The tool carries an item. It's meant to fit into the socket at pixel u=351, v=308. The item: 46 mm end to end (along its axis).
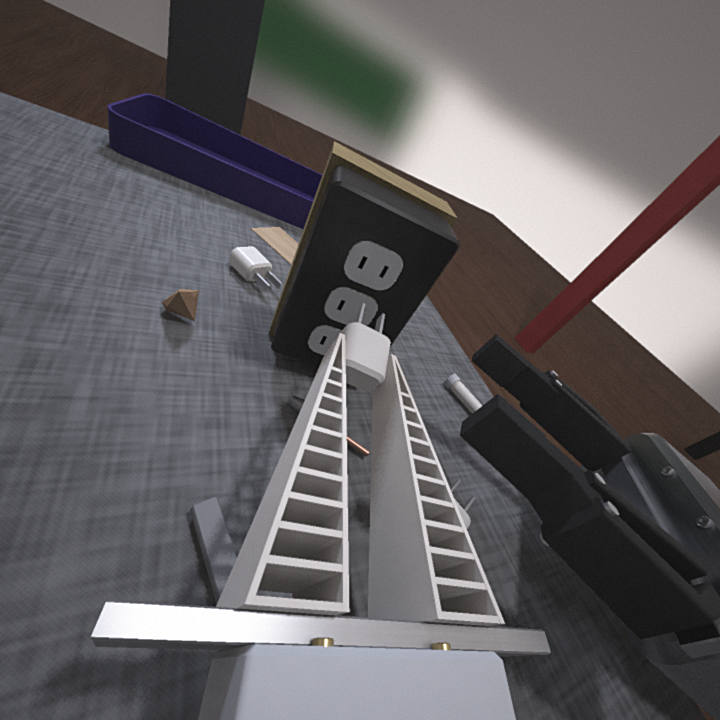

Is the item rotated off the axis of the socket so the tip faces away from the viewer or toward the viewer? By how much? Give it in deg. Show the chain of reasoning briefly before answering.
If it were straight, the item would be seen about 35° from end-on
It's seen about 44° from end-on
Its back end leans 44 - 35 = 9° away from the viewer, so its tip points toward the viewer
Answer: toward, 9°
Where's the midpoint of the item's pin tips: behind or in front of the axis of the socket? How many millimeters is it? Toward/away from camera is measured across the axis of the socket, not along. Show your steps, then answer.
Tip at (371, 311), socket at (351, 308)
Gap along the axis ≈ 8.7 mm
Pushed straight in, it lands at (370, 302)
Its miss has a component of 5.1 px toward the viewer
Scale that way ≈ 1.44 px/mm
Offset = 5.1 / 1.44 = 3.5 mm
Answer: in front, 3.5 mm
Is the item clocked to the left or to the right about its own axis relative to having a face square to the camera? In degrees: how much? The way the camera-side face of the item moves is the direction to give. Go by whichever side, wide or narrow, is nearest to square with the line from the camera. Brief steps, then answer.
Across its tip, its midline runs from (360, 305) to (382, 317)
Square to the camera, that would run from (359, 308) to (383, 314)
So it's rolled about 21° to the right
Answer: right, 21°
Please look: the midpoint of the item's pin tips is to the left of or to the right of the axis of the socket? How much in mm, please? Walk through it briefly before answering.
Tip at (371, 311), socket at (351, 308)
Gap along the axis ≈ 8.7 mm
Pushed straight in, it lands at (370, 302)
Its miss has a component of 19.9 px to the right
Scale that way ≈ 1.71 px/mm
Offset = 19.9 / 1.71 = 11.6 mm
Answer: right, 11.6 mm
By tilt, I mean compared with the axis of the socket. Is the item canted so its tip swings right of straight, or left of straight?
Right
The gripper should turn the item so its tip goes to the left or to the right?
So the tip goes to the left.
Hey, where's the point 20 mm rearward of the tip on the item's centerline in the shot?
(365, 337)
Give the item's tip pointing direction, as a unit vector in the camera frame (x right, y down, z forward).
[0.17, -0.78, 0.60]
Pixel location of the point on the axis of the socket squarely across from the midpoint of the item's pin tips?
(351, 317)
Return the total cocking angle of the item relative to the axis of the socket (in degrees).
15°
